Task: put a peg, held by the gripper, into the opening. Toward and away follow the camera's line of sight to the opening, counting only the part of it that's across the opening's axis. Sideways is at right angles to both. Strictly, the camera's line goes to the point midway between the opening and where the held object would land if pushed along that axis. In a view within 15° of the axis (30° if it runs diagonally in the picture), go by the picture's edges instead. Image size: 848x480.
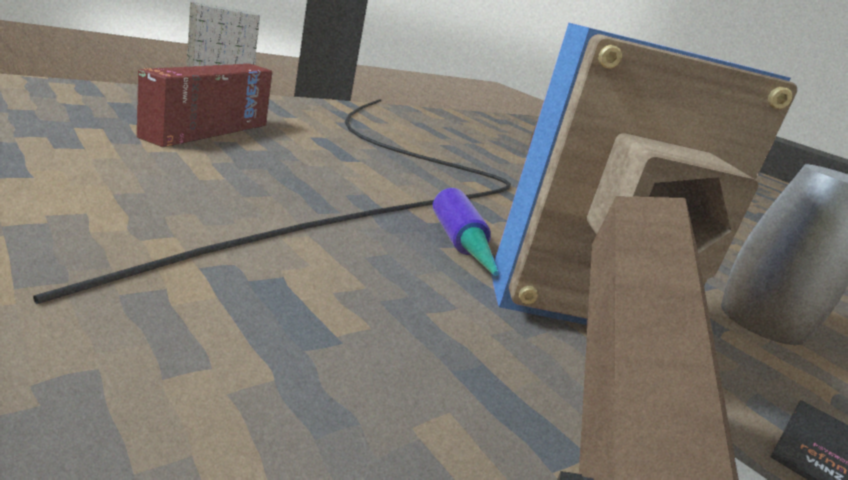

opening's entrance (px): [682, 220]
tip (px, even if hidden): [645, 231]
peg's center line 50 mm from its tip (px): [653, 361]
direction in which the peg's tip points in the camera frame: [0.26, -0.58, 0.77]
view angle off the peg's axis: 35°
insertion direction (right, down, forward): [0.00, -0.41, 0.91]

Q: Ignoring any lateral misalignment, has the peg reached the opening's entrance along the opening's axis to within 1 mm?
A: no
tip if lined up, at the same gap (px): [698, 234]
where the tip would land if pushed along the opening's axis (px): [632, 217]
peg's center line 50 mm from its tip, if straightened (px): [730, 326]

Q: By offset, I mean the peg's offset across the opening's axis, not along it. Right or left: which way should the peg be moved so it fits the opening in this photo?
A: right

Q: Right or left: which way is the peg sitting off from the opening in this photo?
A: left

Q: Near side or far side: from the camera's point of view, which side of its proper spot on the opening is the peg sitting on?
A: Near side

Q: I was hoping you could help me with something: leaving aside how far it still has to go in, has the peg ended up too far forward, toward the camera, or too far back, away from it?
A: forward
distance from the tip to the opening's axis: 15 mm
